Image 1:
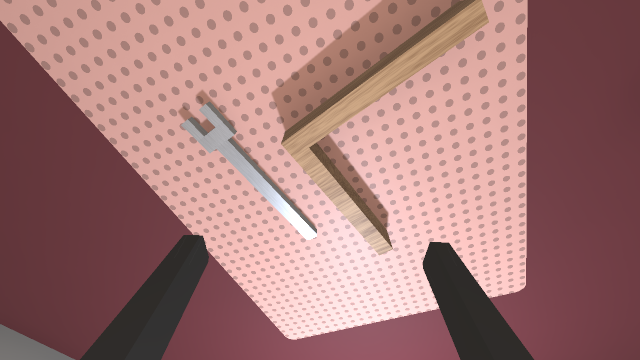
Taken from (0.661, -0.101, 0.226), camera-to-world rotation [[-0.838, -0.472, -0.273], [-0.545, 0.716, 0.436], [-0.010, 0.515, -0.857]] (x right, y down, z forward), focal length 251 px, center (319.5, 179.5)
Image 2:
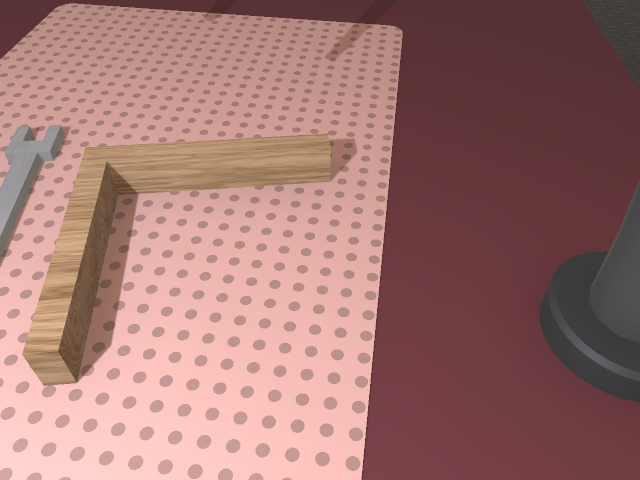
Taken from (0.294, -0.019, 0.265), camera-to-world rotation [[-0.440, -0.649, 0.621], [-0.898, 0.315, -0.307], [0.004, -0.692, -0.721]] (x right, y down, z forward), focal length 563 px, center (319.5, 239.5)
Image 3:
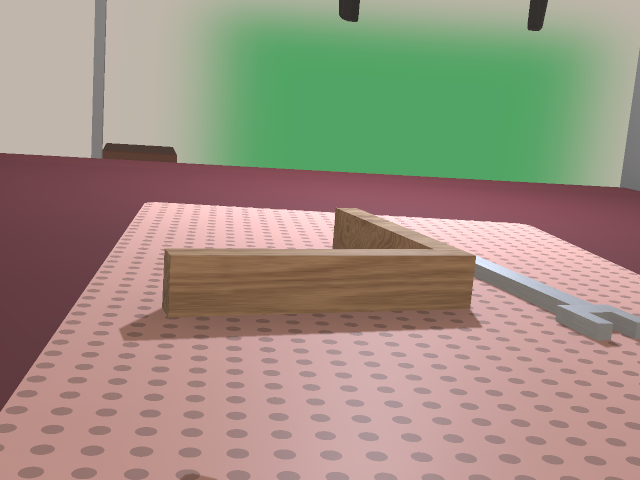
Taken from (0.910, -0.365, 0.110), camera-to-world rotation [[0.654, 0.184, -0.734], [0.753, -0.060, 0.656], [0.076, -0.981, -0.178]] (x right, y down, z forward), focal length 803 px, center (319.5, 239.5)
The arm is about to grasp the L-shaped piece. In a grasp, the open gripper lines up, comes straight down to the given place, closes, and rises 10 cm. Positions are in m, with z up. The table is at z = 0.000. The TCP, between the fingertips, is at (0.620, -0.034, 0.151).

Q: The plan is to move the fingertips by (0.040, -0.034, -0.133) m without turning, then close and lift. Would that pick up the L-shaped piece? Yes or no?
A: No
